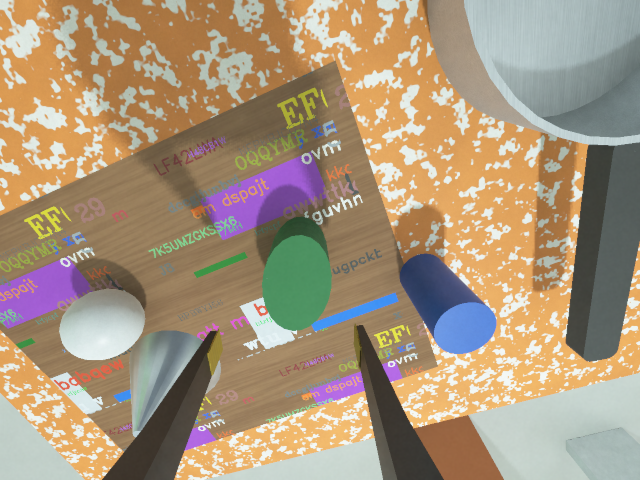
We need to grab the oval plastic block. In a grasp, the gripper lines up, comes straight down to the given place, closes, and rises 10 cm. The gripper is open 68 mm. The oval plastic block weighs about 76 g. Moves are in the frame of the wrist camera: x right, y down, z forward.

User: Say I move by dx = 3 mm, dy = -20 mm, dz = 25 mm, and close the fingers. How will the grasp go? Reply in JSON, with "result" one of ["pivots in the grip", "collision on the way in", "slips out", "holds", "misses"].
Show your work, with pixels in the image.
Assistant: Open fingertips: [241, 291] and [354, 287]
Their height above the table: 42 mm
Way in: clear.
Between the pads: nothing. They close 4 mm short of it.
Answer: {"result": "misses"}

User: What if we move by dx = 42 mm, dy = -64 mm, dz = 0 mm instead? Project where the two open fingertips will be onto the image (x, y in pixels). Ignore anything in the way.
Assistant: [303, 213] and [434, 210]

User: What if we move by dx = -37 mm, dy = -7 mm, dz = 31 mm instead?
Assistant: [178, 310] and [288, 306]
